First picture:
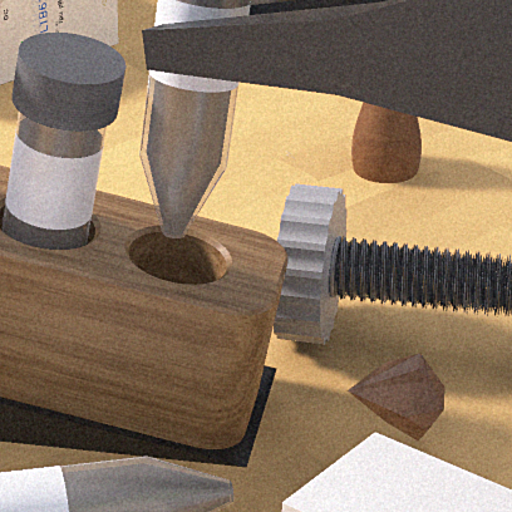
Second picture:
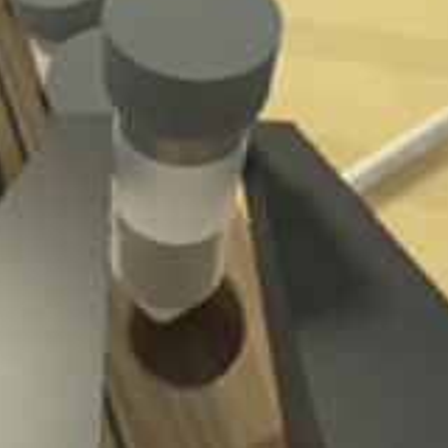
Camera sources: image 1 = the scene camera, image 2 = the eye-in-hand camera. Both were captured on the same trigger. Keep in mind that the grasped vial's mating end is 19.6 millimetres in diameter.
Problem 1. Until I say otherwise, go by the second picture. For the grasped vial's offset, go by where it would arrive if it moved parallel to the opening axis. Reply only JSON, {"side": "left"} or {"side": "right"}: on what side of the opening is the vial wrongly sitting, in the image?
{"side": "left"}
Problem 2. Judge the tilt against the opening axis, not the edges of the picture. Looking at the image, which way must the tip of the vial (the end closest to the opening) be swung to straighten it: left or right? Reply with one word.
right
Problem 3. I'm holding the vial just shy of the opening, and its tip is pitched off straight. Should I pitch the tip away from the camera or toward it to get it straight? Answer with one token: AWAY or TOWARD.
AWAY
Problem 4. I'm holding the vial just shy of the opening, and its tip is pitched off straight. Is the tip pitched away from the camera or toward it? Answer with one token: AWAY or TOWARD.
TOWARD
